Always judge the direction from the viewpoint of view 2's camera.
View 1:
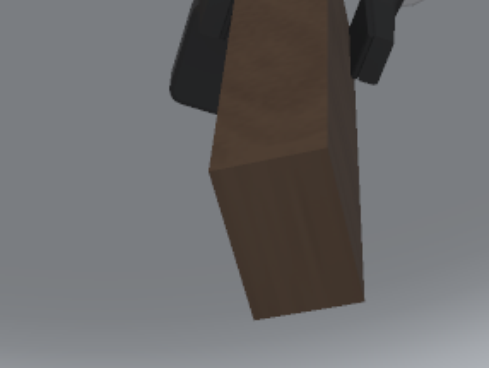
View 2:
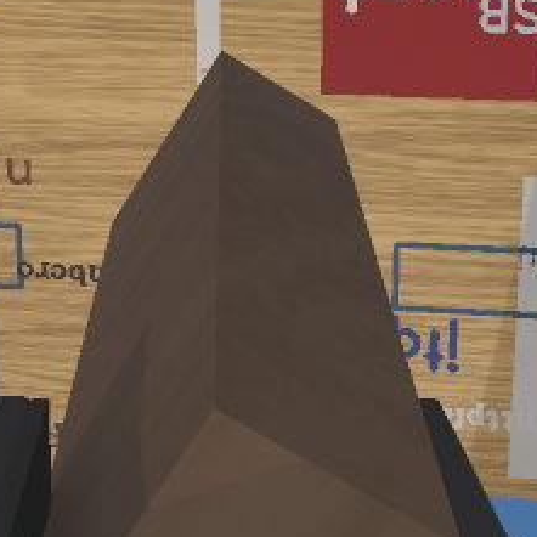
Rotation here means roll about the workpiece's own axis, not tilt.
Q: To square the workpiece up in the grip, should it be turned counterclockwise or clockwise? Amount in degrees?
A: Counterclockwise, 31°
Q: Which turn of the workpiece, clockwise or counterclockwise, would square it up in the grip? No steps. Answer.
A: Counterclockwise
